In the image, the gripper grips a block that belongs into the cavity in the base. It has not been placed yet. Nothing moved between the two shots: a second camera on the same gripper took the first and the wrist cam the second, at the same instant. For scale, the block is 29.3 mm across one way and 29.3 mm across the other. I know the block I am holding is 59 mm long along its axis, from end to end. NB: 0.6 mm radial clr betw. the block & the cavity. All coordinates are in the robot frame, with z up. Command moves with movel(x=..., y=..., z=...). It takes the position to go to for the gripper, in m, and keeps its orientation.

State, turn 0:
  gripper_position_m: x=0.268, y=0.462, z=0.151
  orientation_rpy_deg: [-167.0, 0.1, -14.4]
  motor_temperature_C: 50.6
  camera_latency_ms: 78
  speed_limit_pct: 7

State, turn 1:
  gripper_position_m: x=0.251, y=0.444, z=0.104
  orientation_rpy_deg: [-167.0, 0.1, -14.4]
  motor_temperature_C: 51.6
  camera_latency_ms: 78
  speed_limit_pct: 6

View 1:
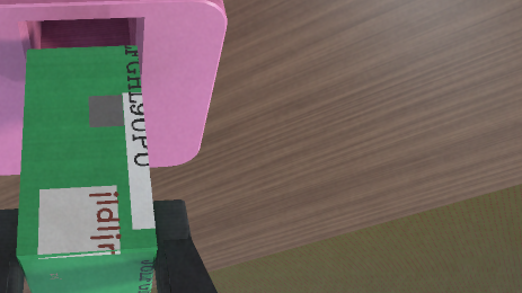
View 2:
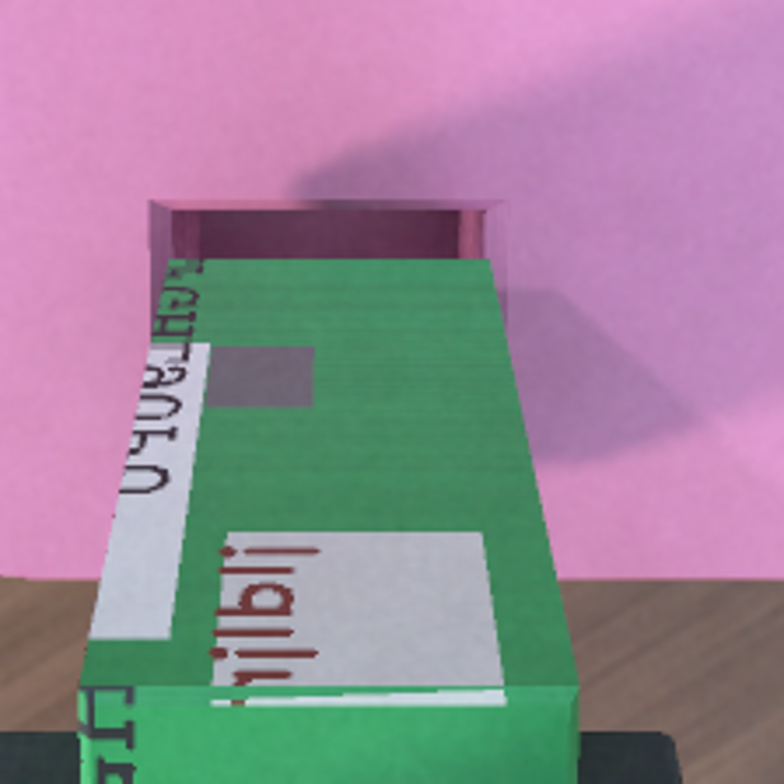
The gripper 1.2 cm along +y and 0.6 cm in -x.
movel(x=0.245, y=0.456, z=0.104)

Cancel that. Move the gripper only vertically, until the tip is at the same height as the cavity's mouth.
movel(x=0.251, y=0.444, z=0.097)
